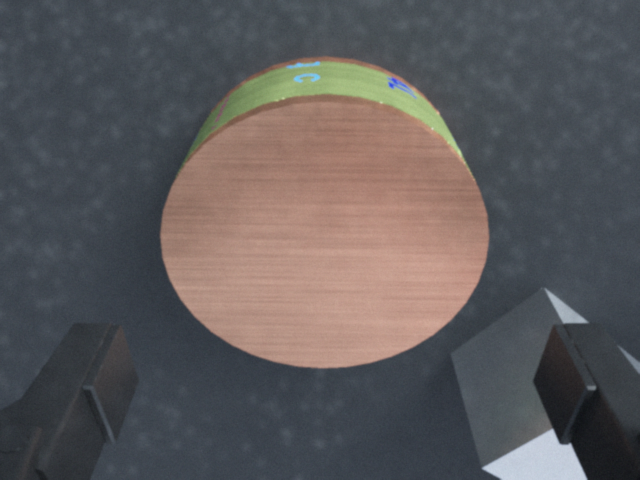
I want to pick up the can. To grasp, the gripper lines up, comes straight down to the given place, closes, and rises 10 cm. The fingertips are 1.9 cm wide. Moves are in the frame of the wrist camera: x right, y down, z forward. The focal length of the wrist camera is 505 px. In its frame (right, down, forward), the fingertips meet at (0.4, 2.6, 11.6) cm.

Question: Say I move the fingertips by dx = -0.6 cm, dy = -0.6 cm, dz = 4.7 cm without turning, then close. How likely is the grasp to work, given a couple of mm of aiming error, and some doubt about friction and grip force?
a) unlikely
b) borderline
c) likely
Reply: b

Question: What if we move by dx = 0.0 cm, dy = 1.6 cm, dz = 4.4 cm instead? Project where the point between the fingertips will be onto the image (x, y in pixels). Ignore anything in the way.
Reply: (331, 373)

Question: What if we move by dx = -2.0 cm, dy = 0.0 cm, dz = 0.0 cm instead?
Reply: (247, 353)
